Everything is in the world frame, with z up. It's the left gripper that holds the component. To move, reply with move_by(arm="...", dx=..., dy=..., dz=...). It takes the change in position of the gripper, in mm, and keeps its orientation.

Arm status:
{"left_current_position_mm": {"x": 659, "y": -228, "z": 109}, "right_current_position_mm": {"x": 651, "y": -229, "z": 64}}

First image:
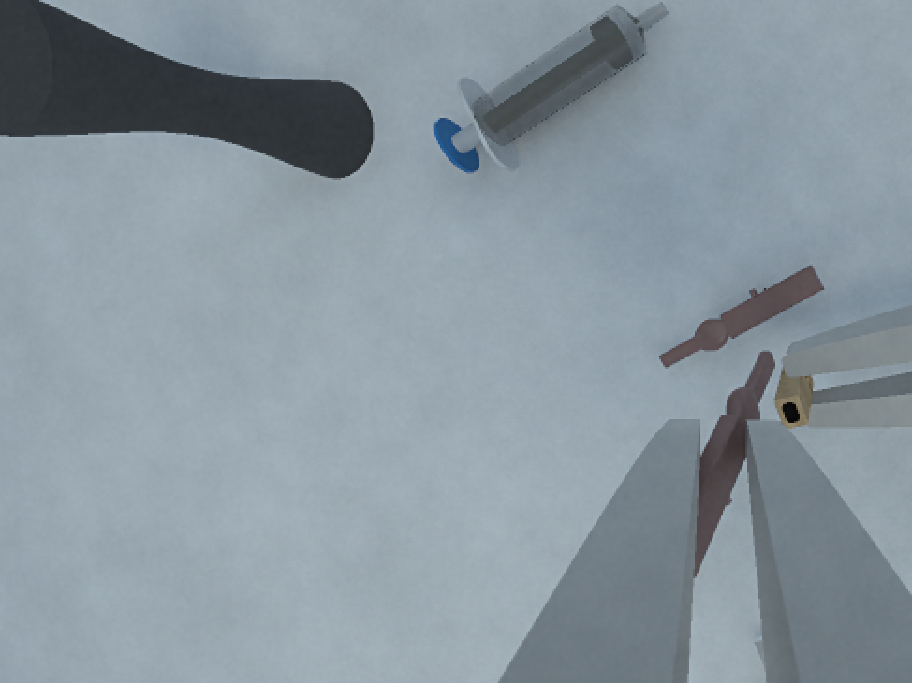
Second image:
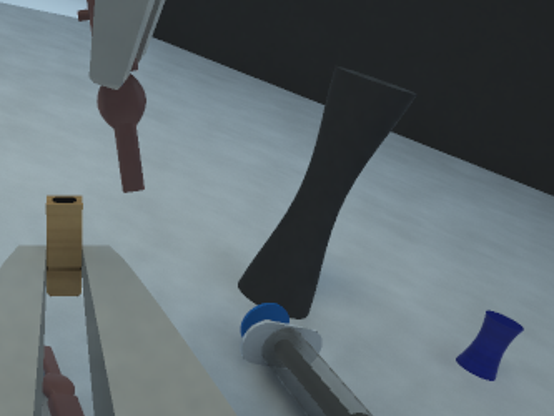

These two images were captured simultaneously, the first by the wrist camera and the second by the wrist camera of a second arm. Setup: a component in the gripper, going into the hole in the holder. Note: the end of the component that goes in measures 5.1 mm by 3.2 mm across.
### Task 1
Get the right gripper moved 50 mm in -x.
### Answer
move_by(arm="right", dx=-50, dy=0, dz=0)
